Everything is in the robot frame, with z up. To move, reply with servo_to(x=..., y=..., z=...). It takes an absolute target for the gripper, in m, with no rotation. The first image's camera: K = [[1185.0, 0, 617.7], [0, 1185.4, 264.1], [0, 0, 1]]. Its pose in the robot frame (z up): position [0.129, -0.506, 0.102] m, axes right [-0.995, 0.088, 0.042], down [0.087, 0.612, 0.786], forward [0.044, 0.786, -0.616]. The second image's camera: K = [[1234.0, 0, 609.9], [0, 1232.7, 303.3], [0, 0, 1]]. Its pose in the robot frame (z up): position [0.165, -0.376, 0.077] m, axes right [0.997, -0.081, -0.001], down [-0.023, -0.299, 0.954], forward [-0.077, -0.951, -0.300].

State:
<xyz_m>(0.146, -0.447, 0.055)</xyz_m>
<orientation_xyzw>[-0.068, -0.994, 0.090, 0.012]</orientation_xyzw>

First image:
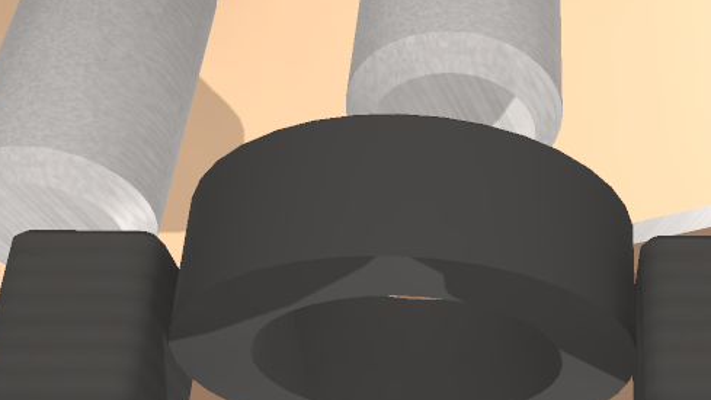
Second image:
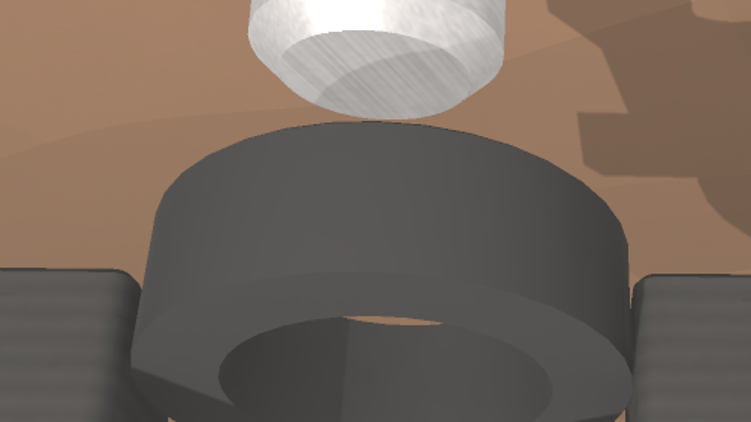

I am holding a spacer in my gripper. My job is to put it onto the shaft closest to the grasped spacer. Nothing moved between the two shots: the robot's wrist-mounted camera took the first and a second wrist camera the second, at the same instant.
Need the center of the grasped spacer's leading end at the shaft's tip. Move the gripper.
servo_to(x=0.144, y=-0.445, z=0.044)

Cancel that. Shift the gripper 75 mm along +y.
servo_to(x=0.146, y=-0.372, z=0.055)
